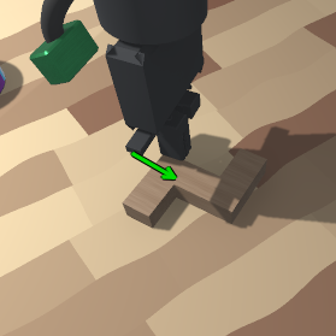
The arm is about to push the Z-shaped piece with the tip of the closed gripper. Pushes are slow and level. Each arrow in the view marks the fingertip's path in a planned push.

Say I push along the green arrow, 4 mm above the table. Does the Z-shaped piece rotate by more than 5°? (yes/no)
no
